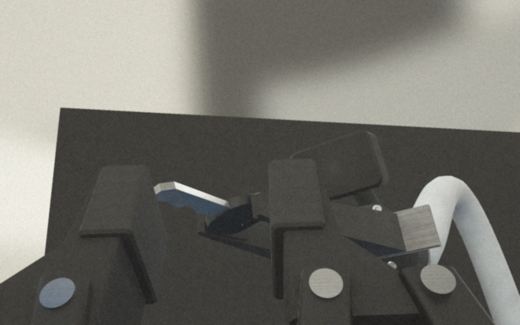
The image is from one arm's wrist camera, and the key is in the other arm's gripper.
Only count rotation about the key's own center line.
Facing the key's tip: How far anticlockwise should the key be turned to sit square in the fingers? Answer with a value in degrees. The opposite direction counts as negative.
-15

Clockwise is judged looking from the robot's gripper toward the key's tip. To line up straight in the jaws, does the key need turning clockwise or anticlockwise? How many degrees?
Anticlockwise, 15°

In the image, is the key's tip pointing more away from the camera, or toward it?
Toward
